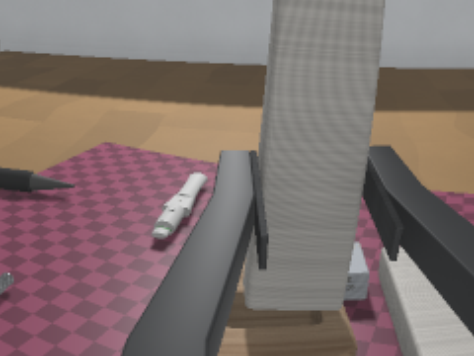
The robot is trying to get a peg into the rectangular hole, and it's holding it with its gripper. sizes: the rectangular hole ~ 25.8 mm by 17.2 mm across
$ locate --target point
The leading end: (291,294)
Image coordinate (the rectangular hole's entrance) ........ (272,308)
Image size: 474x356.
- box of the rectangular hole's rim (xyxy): [224, 288, 324, 328]
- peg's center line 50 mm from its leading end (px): (315,118)
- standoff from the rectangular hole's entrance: 4 mm
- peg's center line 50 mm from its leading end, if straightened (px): (300,122)
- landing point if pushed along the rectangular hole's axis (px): (290,307)
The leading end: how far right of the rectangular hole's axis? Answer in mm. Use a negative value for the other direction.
+5
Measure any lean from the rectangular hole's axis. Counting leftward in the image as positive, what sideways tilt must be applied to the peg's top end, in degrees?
4°
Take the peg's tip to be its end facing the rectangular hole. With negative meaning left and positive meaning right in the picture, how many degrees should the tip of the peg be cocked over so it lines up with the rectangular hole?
4°
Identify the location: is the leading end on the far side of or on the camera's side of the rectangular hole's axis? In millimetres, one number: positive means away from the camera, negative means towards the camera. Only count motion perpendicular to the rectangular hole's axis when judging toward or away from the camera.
+1
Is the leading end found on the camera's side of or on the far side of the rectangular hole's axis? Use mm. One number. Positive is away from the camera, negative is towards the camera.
+1
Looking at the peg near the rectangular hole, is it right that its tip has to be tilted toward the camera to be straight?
No
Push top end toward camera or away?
toward
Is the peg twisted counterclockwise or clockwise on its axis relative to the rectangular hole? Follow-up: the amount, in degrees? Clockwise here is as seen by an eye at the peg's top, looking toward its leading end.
0°
